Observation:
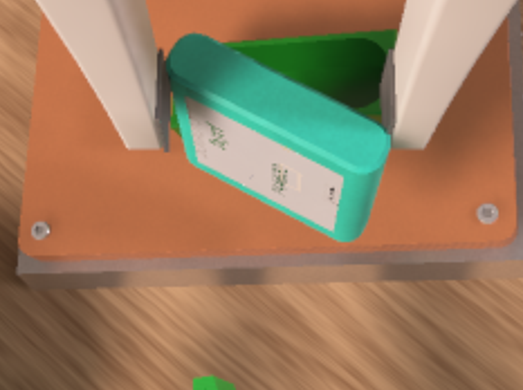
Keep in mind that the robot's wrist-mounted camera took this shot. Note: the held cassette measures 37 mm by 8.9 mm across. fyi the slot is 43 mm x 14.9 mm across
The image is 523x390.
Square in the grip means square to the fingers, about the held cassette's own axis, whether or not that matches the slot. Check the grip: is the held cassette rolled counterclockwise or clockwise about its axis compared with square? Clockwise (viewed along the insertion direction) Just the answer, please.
clockwise
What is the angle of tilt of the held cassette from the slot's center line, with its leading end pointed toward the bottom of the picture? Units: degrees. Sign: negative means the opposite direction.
1
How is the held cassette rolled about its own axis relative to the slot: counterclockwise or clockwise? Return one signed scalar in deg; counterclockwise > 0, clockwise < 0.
-27
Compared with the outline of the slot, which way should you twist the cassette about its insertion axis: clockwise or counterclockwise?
Twist it counterclockwise.
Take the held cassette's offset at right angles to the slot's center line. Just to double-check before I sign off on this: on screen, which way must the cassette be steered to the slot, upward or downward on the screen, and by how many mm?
Upward, 23 mm
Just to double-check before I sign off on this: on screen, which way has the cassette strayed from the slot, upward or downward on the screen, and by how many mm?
Downward, 23 mm
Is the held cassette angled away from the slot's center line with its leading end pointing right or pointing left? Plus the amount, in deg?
14° left
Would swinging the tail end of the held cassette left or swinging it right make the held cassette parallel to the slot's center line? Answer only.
left
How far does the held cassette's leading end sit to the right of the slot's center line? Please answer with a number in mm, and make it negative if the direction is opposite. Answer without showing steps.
0
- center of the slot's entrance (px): [281, 78]
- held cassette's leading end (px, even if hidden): [276, 183]
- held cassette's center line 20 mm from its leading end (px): [276, 148]
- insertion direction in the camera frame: [0.24, 0.32, 0.92]
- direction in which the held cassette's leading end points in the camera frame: [0.00, 0.34, 0.94]
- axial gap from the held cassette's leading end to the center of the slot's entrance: 5 mm
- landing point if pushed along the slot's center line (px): [282, 190]
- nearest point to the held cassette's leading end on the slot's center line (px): [275, 68]
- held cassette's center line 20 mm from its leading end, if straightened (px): [248, 151]
